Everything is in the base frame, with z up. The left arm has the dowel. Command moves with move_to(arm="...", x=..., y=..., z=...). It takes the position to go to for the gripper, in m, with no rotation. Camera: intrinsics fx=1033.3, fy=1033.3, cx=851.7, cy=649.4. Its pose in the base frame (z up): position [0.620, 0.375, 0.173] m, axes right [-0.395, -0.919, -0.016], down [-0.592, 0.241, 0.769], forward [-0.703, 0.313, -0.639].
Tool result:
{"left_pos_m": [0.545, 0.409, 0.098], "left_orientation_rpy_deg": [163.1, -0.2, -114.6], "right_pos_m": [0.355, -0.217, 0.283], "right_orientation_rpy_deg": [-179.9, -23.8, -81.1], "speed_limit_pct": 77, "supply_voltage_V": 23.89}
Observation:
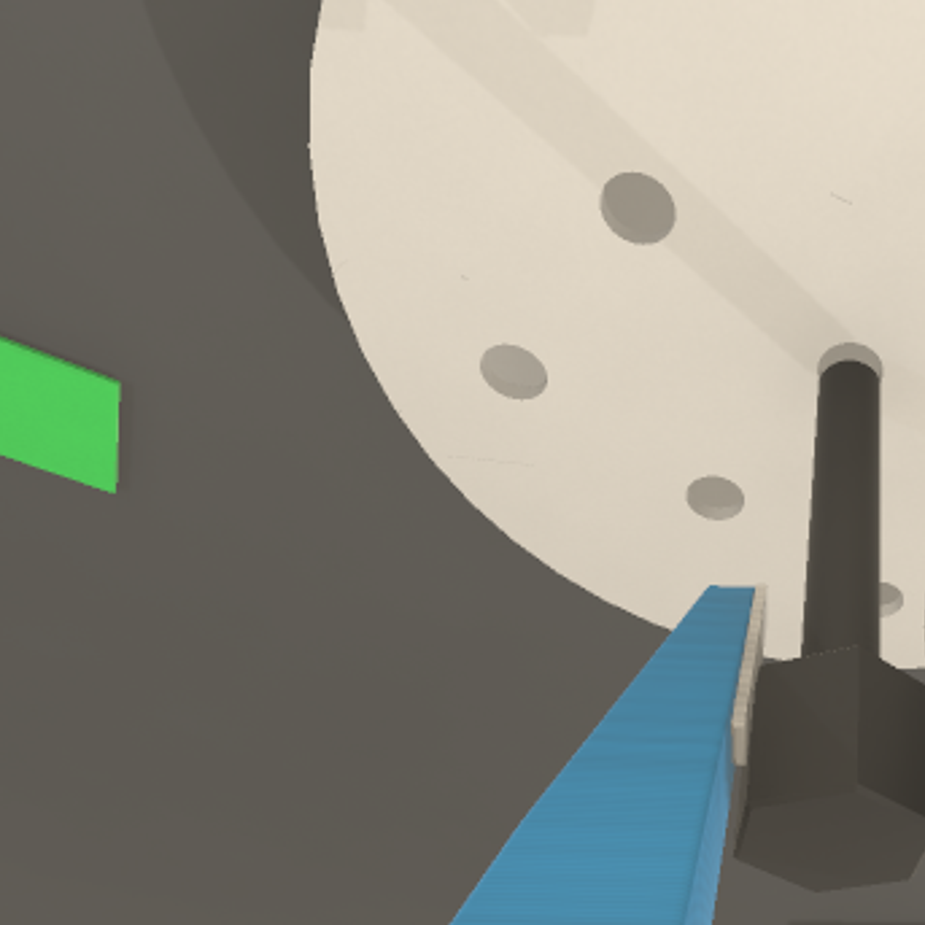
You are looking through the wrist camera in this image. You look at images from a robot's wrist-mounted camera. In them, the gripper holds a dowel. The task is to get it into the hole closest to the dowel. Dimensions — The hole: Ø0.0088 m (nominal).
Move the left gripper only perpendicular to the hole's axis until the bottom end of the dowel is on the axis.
move_to(arm="left", x=0.545, y=0.409, z=0.098)

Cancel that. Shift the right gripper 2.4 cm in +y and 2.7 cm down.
move_to(arm="right", x=0.355, y=-0.193, z=0.256)
